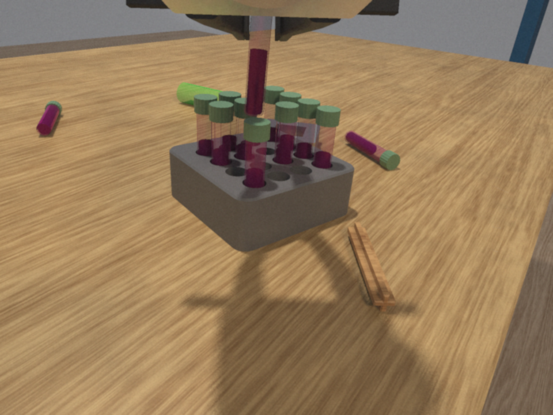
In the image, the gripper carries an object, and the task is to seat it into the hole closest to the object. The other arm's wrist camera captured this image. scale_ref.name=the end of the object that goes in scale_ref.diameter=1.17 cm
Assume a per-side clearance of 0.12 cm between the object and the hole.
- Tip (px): (253, 113)
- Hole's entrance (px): (260, 165)
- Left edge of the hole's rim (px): (249, 165)
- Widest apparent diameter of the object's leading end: 17 px
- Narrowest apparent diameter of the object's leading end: 5 px
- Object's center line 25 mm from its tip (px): (257, 71)
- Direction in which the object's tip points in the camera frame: [-0.10, 0.87, 0.49]
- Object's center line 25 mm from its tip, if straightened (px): (255, 71)
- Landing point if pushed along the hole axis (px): (251, 163)
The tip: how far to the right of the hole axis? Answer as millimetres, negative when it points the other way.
-5.8
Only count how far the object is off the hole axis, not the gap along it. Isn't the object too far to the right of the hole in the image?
No
